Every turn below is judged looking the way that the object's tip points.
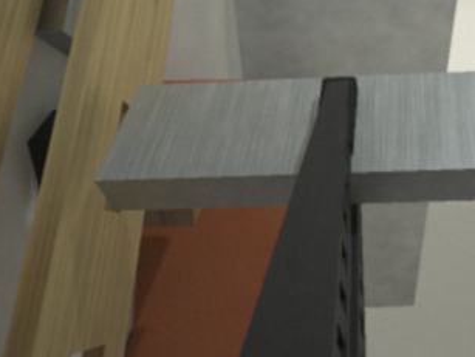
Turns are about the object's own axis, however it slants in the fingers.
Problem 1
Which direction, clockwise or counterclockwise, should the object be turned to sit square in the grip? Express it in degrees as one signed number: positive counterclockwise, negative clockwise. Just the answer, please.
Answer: 0

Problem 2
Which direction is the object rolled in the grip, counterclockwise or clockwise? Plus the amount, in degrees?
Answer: 0°
